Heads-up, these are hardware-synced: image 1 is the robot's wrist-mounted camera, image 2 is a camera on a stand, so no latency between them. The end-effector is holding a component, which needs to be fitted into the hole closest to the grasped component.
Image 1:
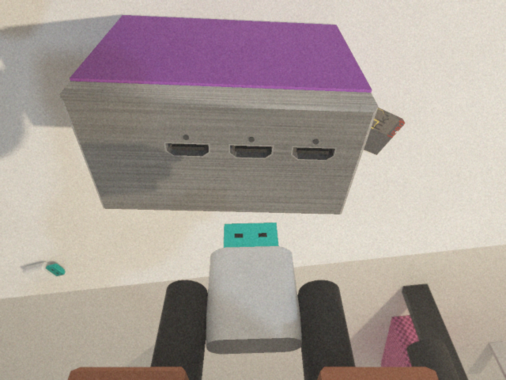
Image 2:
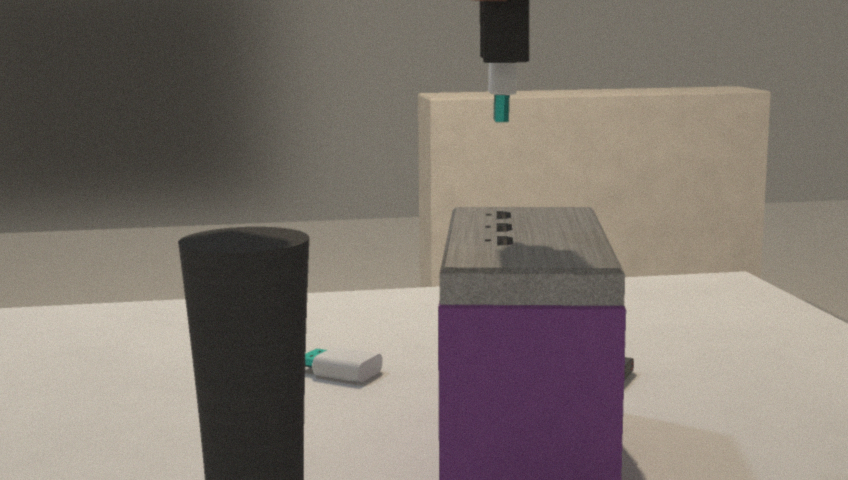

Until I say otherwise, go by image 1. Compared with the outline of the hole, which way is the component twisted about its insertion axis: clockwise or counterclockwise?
It's twisted counterclockwise.

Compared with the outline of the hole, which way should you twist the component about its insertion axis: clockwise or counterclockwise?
Twist it clockwise.

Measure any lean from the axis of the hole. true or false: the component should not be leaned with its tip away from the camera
false

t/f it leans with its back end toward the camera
false

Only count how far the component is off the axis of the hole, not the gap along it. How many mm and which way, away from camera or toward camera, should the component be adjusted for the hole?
1.3 mm away from the camera.

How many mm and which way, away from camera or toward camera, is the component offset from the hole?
1.3 mm toward the camera.

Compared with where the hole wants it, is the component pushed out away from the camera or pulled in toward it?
Pulled in
